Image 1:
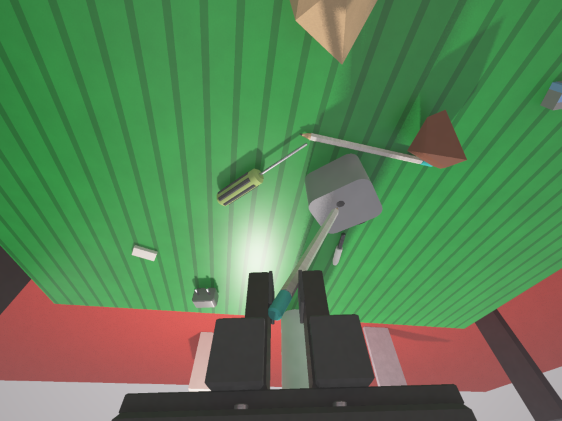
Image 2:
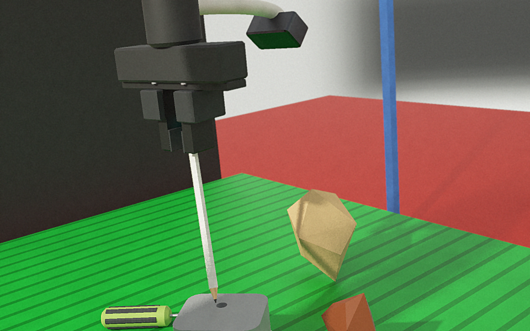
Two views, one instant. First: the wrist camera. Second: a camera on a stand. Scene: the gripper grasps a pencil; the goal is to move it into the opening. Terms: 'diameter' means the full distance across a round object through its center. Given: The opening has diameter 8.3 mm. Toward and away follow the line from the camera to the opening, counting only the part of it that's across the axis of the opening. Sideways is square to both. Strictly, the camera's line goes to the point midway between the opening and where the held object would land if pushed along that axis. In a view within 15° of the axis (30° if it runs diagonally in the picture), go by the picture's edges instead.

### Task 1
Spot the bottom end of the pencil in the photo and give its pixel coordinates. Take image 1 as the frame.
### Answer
(337, 207)

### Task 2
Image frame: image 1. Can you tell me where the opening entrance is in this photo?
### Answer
(340, 204)

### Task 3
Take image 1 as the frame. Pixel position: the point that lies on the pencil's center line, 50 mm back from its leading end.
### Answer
(325, 228)

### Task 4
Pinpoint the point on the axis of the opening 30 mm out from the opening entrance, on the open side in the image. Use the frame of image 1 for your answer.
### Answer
(347, 225)

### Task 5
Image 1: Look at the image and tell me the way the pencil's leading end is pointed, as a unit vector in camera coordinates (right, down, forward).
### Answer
[0.40, -0.34, 0.85]

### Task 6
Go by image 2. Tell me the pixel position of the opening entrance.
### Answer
(221, 305)

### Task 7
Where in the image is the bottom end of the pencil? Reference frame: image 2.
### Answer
(215, 302)

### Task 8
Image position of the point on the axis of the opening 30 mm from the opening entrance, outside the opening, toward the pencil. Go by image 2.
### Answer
(217, 268)

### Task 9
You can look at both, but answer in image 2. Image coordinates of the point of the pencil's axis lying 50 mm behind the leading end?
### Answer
(205, 237)

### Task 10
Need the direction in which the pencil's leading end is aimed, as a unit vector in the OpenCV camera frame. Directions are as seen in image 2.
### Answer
[0.17, 0.95, -0.27]

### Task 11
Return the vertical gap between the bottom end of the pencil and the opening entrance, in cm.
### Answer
0.2 cm

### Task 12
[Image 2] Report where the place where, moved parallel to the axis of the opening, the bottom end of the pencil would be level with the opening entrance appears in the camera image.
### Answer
(216, 305)

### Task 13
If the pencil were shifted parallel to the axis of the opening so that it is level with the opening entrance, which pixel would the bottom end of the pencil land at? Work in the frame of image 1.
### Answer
(337, 206)

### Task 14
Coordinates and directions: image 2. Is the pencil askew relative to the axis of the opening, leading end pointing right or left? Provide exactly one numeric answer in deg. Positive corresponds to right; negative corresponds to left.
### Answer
2

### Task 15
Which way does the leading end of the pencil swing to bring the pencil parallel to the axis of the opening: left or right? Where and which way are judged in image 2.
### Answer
left

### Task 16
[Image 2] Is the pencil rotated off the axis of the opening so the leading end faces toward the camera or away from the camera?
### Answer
toward

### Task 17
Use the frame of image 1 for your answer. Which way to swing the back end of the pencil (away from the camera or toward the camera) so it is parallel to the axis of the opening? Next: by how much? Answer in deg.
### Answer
away, 27°
